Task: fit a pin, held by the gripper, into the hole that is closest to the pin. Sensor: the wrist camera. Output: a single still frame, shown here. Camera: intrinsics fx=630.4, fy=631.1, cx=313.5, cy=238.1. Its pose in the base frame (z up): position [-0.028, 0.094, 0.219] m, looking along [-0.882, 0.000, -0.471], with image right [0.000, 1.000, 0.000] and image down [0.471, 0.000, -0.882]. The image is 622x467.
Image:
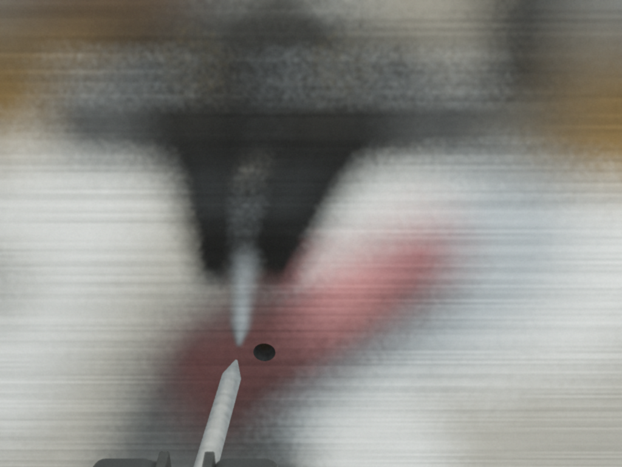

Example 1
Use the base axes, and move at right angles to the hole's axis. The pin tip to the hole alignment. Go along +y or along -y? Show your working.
Move right ≈ 3.1 mm, along [0.00, 0.99, -0.16]
Move to the far side ≈ -0.6 mm, along [0.00, -0.16, -0.99]
y: 3.1 × 0.99 + -0.6 × -0.16 = 3.2 mm
=> +y
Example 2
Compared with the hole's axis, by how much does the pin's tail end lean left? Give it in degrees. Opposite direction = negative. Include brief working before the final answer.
Tip at [236, 360]
10 mm back along its center line: [219, 418]
If it were straight, that would be at [225, 423]
The difference has a component of 6.3 px left
At about 9.82 px/mm, that's 6.3 / 9.82 = 0.6 mm
Its tail end leans asin(0.6 / 10) = 3° that way, so its tip points right
=> +3
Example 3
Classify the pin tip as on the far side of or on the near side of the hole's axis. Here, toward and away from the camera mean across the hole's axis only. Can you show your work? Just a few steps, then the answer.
Tip at [236, 360], hole at [264, 352]
Gap along the axis ≈ 1.4 mm
Pushed straight in, it lands at [237, 353]
Its miss has a component of 4.3 px to the far side
Scale that way ≈ 6.72 px/mm
Offset = 4.3 / 6.72 = 0.6 mm
=> Far side
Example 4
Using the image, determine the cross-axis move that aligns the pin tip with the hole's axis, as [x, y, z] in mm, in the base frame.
[0.0, 3.2, 0.1]
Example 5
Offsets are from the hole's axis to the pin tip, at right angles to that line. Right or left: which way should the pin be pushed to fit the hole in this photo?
It should be pushed to the right.
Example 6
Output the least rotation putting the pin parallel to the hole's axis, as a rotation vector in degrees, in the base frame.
[0, 4, 3]
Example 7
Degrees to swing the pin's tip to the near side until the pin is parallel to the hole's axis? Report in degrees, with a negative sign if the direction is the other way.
+3
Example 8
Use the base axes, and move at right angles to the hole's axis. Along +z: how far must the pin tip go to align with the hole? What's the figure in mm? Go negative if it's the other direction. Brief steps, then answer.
Move right ≈ 3.1 mm, along [0.00, 0.99, -0.16]
Move to the far side ≈ -0.6 mm, along [0.00, -0.16, -0.99]
z: 3.1 × -0.16 + -0.6 × -0.99 = 0.1 mm
=> +0.1
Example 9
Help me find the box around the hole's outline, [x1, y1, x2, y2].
[253, 343, 275, 361]
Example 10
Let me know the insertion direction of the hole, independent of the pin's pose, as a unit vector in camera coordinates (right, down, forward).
[0.00, -0.47, 0.88]
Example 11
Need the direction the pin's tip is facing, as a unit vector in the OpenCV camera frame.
[0.05, -0.41, 0.91]
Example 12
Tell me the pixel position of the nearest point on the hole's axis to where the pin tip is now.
[263, 359]
